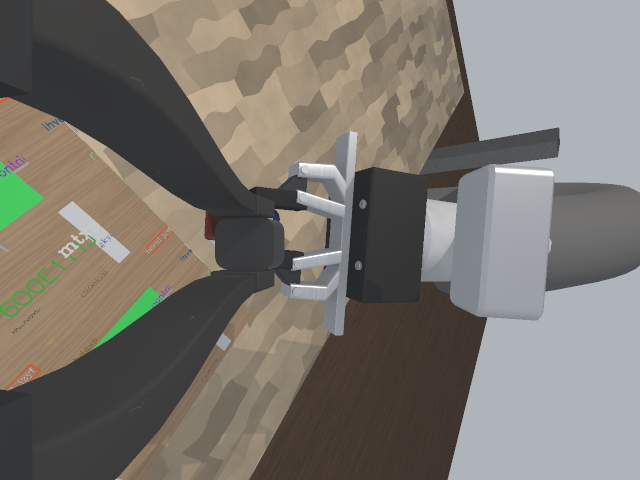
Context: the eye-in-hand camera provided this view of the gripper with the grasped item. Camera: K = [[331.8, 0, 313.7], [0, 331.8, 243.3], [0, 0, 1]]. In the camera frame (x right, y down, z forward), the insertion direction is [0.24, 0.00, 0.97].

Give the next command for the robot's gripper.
Turn the grasped item 4° clockwise, as seen from its back end. Move the grasped item 8.0 mm toward the top of the picture and 16.7 mm to the far side. Then guide it straight on.
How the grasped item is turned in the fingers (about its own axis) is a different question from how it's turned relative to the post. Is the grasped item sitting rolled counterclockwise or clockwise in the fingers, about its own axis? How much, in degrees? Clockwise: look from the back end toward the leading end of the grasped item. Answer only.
0°
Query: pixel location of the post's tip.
(224, 224)
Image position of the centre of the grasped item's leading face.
(256, 243)
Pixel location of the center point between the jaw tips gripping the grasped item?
(252, 243)
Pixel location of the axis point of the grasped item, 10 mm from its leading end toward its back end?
(247, 243)
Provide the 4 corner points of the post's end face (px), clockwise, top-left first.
(205, 207), (246, 209), (243, 242), (203, 239)
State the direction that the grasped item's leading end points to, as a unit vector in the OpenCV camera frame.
[0.24, 0.00, 0.97]
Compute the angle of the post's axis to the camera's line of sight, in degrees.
29°
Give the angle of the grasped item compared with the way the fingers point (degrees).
0°
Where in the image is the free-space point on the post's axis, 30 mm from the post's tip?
(184, 220)
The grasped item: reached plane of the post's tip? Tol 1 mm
yes
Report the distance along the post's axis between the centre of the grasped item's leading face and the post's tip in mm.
0.2 mm
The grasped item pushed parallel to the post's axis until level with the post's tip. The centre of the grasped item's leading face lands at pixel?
(257, 243)
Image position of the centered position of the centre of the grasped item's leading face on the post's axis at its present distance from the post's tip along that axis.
(224, 224)
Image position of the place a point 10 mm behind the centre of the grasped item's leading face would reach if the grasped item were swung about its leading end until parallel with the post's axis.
(247, 243)
